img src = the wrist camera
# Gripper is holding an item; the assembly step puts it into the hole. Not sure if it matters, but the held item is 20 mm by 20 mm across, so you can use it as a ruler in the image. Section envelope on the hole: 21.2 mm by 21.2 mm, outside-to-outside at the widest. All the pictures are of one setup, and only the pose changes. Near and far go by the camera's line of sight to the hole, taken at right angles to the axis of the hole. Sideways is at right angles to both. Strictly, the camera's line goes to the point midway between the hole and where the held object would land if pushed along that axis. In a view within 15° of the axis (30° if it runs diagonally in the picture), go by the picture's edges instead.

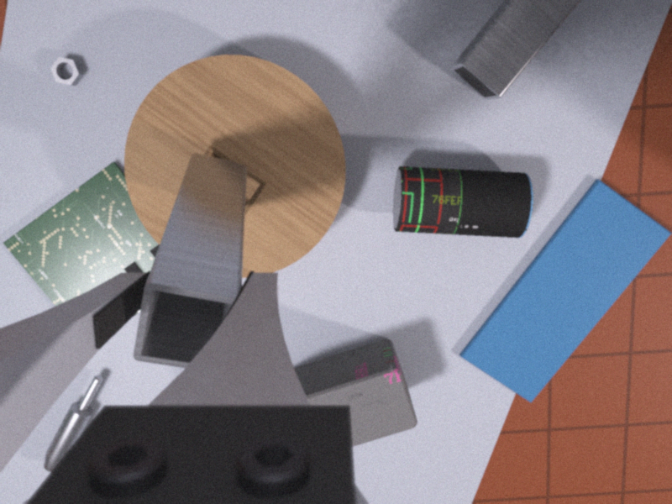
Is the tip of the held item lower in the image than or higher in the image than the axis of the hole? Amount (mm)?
3.5 mm higher

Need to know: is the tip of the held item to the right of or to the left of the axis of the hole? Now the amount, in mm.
0.5 mm left

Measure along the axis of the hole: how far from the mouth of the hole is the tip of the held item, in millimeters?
Can't tell exactly from nearly end-on: probably 6 to 29 mm. A look from the side would help.

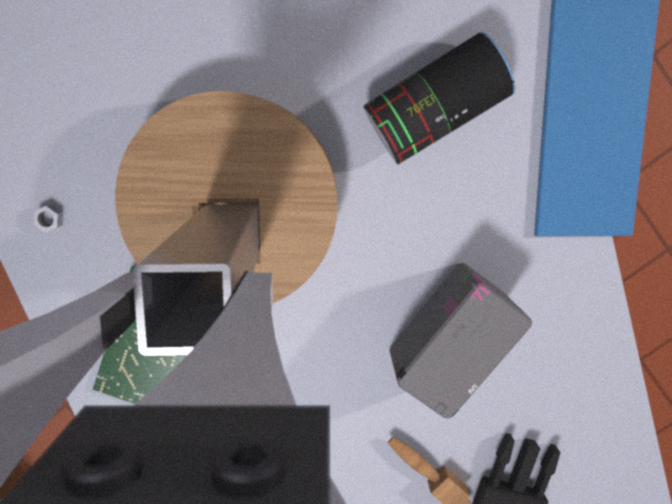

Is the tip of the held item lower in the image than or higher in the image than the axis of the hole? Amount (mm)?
0.6 mm higher

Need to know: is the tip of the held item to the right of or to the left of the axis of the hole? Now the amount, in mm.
2.2 mm right

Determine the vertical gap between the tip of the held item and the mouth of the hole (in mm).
2.2

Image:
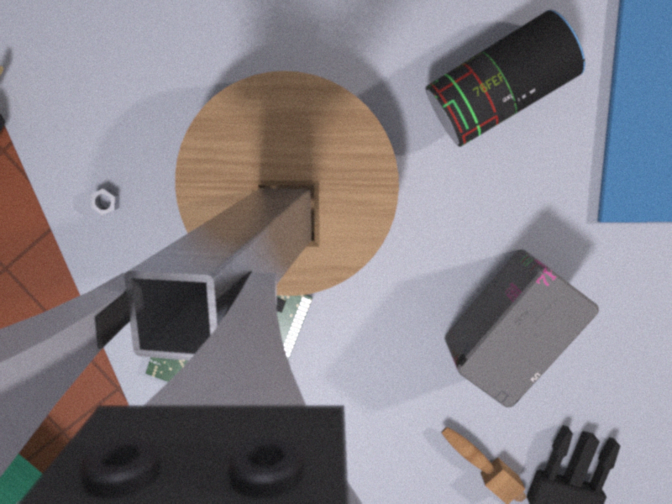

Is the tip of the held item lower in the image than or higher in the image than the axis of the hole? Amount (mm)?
0.1 mm lower

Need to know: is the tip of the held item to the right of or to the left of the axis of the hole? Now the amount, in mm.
0.2 mm left

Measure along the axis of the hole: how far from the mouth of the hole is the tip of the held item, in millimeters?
Can't tell exactly from nearly end-on: probably 0 to 22 mm. A look from the side would help.

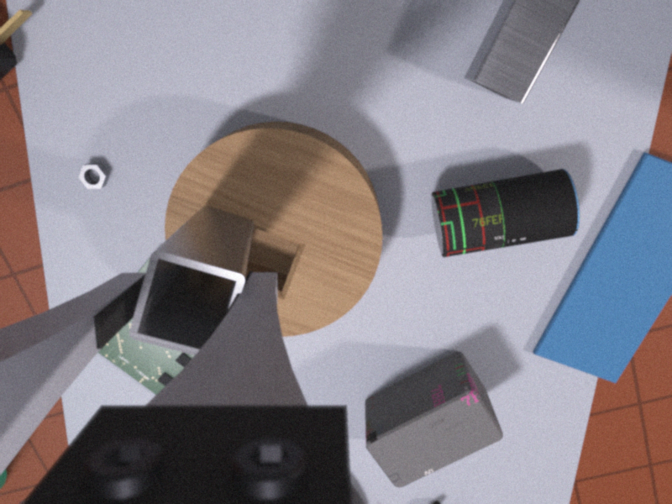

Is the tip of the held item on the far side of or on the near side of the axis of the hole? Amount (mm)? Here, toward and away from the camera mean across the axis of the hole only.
1.1 mm to the near side

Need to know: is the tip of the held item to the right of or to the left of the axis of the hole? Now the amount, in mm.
18.3 mm left

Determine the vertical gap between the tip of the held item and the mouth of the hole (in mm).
4.0

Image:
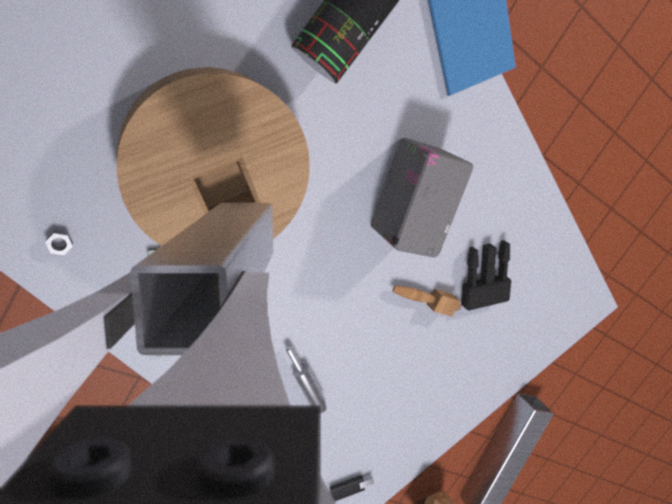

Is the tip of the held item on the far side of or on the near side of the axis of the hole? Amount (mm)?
0.1 mm to the far side

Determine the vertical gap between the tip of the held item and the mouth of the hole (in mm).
46.1
